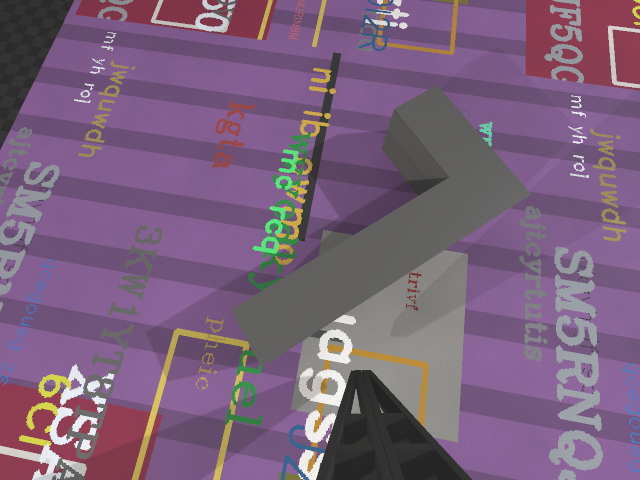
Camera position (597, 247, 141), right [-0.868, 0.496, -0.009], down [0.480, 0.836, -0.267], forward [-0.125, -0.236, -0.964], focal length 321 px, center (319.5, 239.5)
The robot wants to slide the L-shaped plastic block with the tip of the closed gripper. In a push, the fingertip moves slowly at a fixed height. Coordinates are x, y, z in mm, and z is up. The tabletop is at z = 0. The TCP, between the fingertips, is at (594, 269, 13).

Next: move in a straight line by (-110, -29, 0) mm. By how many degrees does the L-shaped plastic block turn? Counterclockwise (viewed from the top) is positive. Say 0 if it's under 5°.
0
